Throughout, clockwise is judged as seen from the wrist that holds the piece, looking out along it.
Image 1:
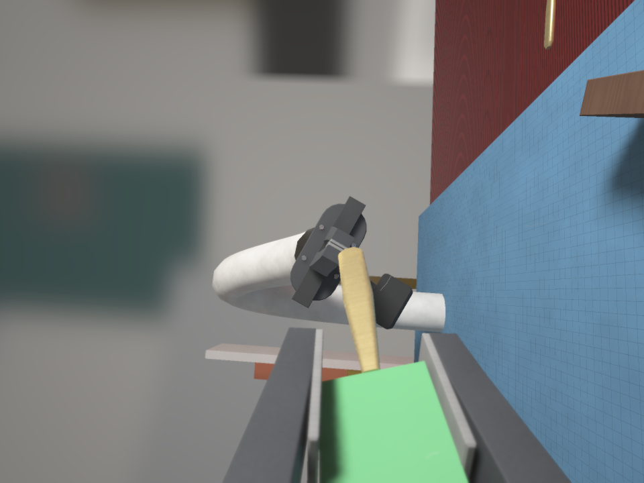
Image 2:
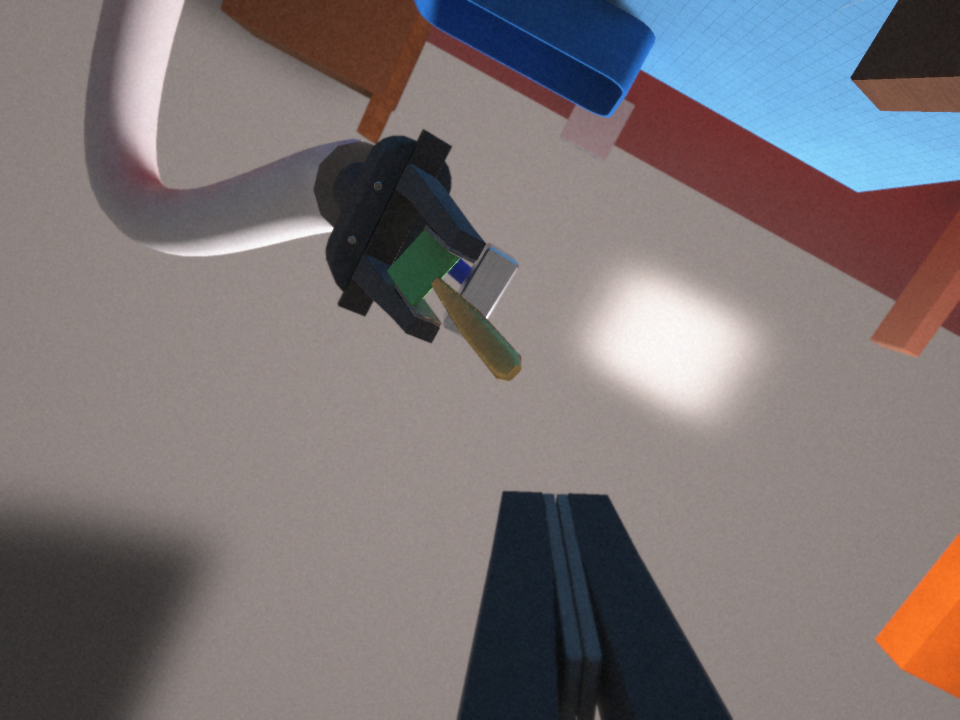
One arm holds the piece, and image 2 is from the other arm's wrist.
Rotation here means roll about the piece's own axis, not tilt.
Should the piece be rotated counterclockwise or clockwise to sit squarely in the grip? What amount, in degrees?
Clockwise, 16 degrees
